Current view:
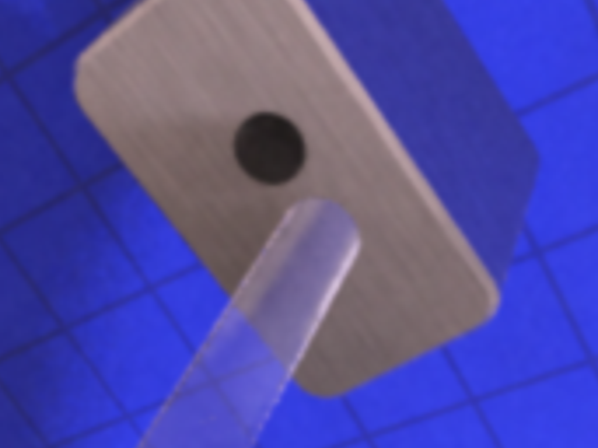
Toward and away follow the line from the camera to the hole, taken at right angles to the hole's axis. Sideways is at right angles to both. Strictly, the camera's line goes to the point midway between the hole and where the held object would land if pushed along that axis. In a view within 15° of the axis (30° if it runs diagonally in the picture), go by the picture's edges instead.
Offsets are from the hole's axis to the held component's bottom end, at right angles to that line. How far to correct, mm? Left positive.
14.4 mm
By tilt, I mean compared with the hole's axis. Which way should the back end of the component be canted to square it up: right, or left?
It should be canted right.
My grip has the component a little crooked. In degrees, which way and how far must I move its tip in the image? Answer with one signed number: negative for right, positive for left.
2°
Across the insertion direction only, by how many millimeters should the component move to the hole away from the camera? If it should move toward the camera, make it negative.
+10.3 mm
